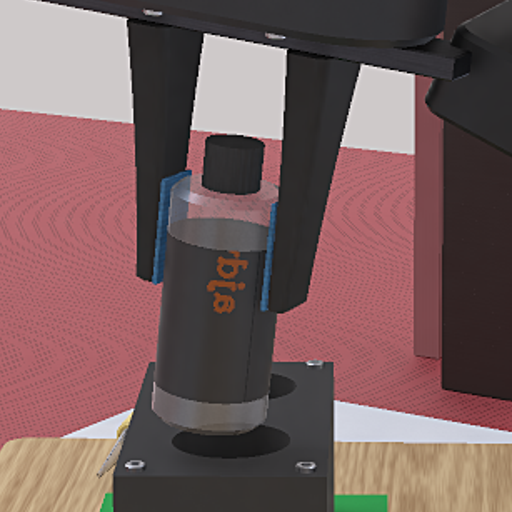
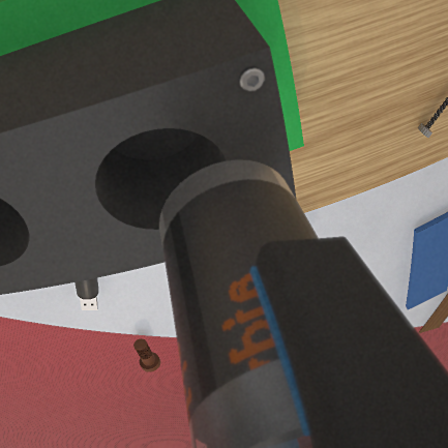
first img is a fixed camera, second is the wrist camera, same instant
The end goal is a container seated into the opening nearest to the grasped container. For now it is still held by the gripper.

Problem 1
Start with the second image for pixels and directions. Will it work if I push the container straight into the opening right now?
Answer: No. Tilt the container's back end 3 degrees to the left and 7 degrees further from the camera, pivoting on its leading end. Shift the container 12.8 mm to the left and 4.2 mm nearer to the camera. Then slide it straight in.
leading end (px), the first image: (208, 417)
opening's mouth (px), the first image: (231, 440)
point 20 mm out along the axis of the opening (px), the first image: (230, 368)
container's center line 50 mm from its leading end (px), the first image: (226, 236)
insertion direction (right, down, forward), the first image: [0.02, 0.97, 0.25]
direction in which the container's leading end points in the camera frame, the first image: [-0.09, 0.95, 0.30]
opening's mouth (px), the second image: (162, 183)
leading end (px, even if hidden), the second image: (224, 212)
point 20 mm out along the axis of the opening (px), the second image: (171, 245)
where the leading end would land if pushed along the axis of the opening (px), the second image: (216, 183)
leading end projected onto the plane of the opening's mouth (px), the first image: (208, 454)
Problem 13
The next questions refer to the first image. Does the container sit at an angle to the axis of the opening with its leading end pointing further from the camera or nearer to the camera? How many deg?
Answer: further, 3 degrees
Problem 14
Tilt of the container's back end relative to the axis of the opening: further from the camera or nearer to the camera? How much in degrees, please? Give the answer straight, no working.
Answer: nearer, 3 degrees
